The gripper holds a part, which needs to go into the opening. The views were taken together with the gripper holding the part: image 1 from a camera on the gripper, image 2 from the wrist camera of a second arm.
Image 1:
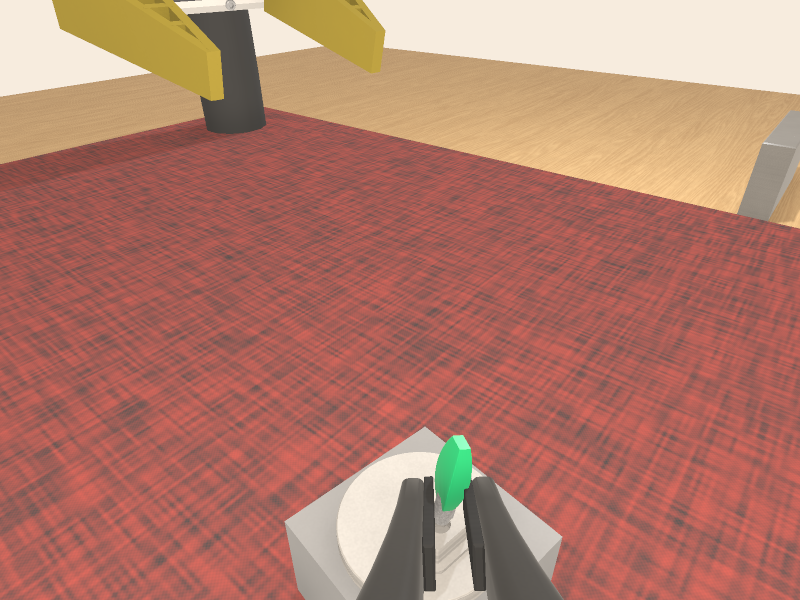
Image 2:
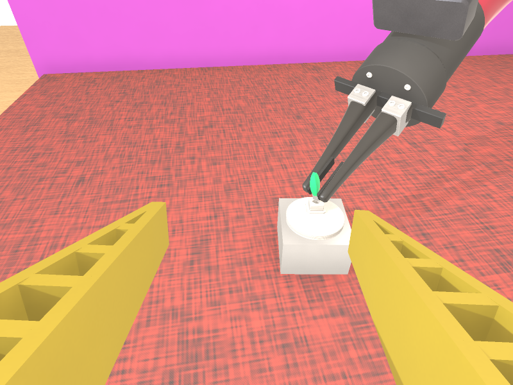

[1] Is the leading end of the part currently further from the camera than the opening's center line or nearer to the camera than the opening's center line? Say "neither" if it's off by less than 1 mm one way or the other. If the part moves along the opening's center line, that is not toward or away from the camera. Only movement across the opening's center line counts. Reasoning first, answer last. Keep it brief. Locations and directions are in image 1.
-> Image 1: tip at (440, 518), opening at (440, 523)
Image 2: tip at (316, 199), opening at (316, 201)
Let g be the gap along the axis, d the offset away from image 1's camera, and s the offset to the right in image 1
s ≈ 0.0 mm
In image 1 it looks 1.4 mm out along the axis: 0.57 g + 0.82 d = 1.4
In image 2 it looks 2.0 mm out along the axis: 0.78 g - 0.52 d + 0.35 s = 2.0
Solving: g = 2.5 mm, d = -0.1 mm
So: neither

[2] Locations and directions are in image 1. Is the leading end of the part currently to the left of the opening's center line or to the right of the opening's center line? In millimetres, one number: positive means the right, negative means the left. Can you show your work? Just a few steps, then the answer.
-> Tip at (440, 518), opening at (440, 523)
Gap along the axis ≈ 2.5 mm
Pushed straight in, it lands at (440, 523)
Its miss has a component of 0.1 px to the right
Scale that way ≈ 3.79 px/mm
Offset = 0.1 / 3.79 = 0.0 mm
So: 0.0

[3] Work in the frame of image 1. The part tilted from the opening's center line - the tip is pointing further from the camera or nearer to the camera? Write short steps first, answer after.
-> Tip at (440, 518)
20 mm back along its center line: (456, 459)
If it were straight, that would be at (443, 466)
The difference has a component of 9.5 px further from the camera
At about 3.24 px/mm, that's 9.5 / 3.24 = 2.9 mm
Its top leans asin(2.9 / 20) = 8° that way, so its tip points nearer to the camera
So: nearer

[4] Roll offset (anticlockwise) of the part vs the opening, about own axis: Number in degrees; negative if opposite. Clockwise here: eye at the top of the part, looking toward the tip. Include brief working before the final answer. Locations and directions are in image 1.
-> Across its tip, its midline runs from (430, 519) to (450, 516)
Matched to the opening, that would run from (432, 522) to (448, 513)
So it's rolled about 25° clockwise
So: -25

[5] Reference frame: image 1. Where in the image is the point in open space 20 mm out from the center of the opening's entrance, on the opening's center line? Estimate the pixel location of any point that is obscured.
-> (442, 473)

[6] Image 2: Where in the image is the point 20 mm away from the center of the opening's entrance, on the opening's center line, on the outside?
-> (319, 182)

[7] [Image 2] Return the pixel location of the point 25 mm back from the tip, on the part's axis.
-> (313, 174)

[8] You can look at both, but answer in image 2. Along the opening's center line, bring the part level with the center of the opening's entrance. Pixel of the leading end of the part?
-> (316, 201)
